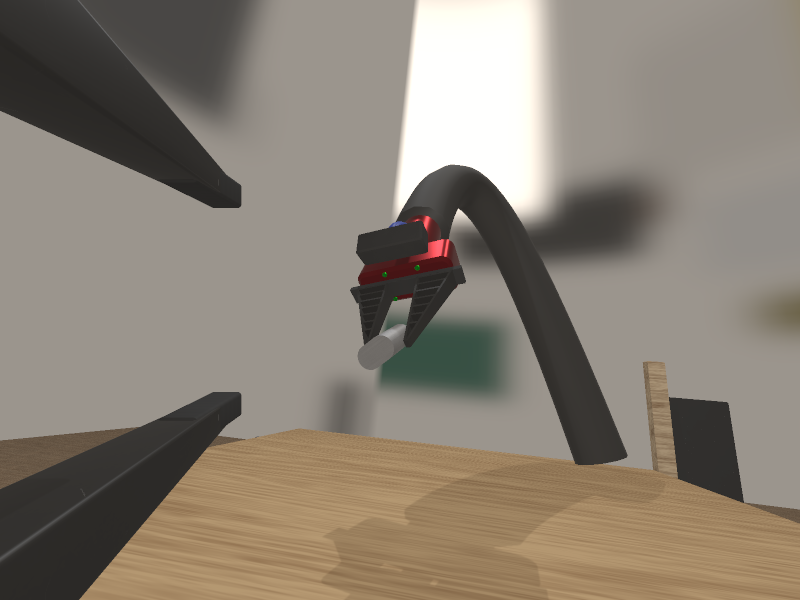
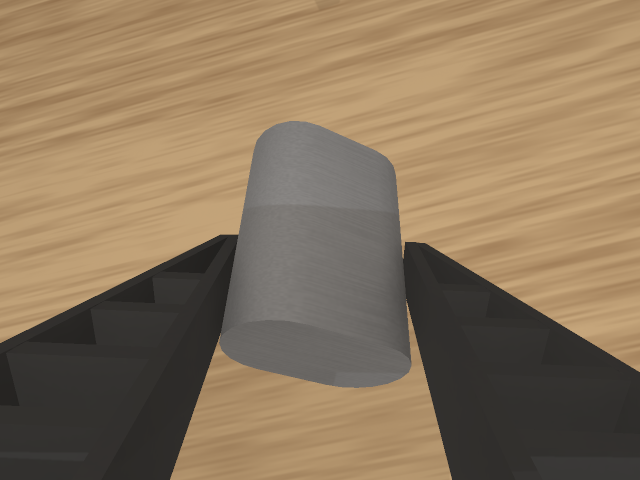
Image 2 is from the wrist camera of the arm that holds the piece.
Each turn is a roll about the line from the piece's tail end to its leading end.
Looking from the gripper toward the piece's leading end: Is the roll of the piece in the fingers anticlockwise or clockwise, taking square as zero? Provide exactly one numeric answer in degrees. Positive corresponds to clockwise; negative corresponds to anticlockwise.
+27

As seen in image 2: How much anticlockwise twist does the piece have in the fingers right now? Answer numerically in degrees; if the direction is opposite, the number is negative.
-27

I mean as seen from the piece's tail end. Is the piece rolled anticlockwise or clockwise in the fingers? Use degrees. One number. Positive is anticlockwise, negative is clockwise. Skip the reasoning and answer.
-27
